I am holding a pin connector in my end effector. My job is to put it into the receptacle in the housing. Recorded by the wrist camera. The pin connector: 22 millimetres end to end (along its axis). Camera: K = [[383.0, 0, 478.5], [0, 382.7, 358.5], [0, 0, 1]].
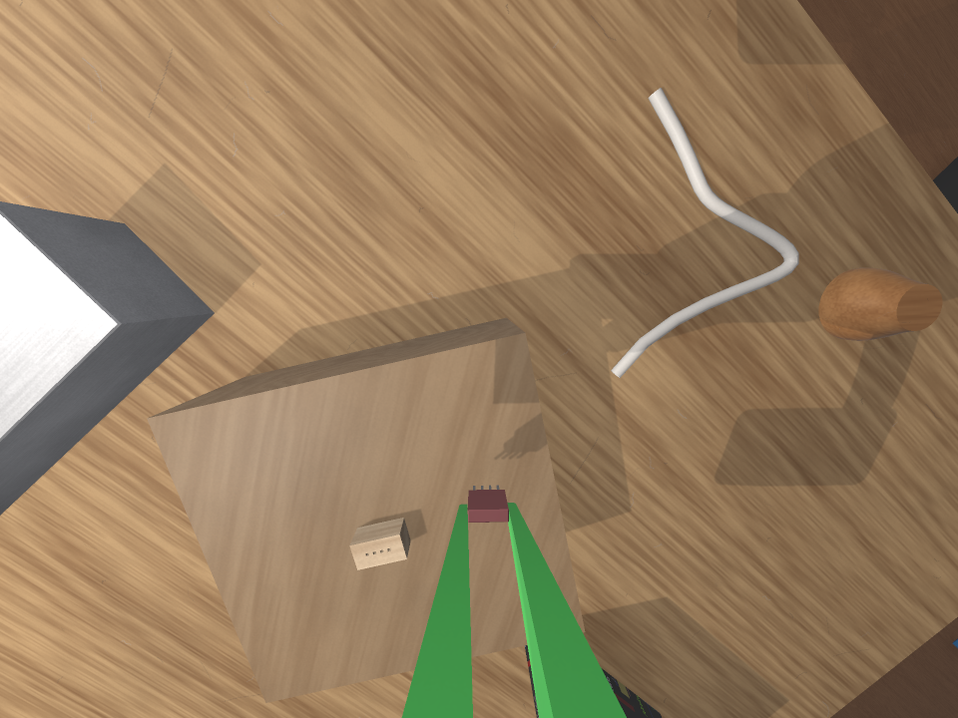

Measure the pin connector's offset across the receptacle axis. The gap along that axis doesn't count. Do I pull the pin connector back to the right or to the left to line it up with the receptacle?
left
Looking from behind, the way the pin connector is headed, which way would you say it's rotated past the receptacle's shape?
Clockwise.
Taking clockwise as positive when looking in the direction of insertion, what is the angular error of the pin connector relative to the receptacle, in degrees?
12°
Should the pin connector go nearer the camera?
No
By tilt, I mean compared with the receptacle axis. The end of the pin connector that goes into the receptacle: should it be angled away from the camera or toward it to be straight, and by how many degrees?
Toward the camera, 9°
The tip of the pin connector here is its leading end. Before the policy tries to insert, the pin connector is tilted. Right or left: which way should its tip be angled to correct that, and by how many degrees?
Left, 3 degrees
